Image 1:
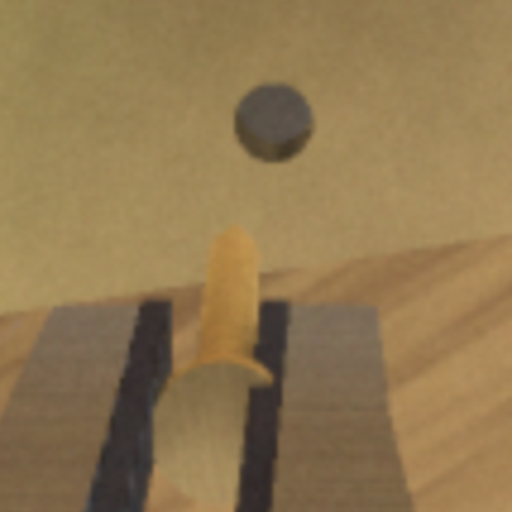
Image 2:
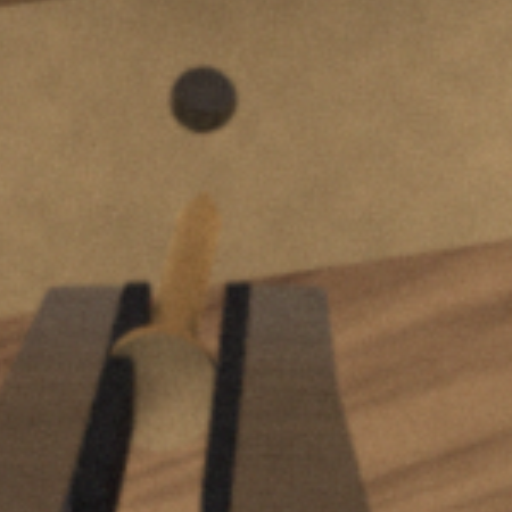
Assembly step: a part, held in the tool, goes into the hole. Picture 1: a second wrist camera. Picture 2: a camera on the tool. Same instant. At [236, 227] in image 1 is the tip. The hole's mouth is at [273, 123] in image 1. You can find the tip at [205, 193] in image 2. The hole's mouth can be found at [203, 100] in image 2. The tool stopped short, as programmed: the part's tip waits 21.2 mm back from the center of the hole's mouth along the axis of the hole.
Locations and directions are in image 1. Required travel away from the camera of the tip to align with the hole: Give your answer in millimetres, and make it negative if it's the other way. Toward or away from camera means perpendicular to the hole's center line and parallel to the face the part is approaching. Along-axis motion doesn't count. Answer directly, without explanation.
-1

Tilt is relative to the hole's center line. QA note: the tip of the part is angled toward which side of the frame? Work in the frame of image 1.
Left

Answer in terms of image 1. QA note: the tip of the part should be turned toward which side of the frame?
Right

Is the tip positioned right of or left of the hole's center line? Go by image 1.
left

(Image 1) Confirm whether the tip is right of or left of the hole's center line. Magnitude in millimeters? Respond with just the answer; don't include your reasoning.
left, 2 mm
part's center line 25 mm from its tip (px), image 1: [223, 396]
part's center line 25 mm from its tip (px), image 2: [167, 356]
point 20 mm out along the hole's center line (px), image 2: [186, 191]
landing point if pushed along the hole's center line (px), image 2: [220, 96]
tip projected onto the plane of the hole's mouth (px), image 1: [253, 127]
